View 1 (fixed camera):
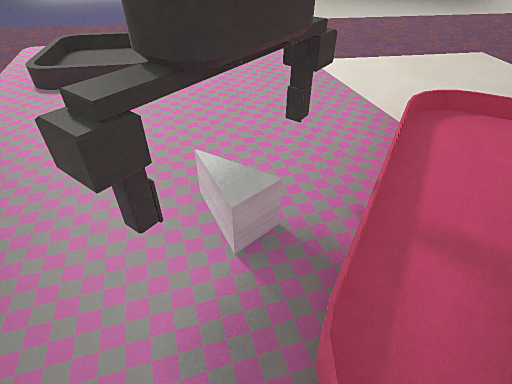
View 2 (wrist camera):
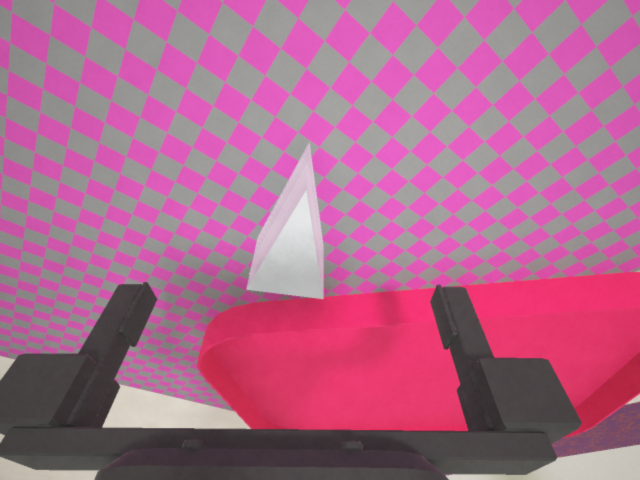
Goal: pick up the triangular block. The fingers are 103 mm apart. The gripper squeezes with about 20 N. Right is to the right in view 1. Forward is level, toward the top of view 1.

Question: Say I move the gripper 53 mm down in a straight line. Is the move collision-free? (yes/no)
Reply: no
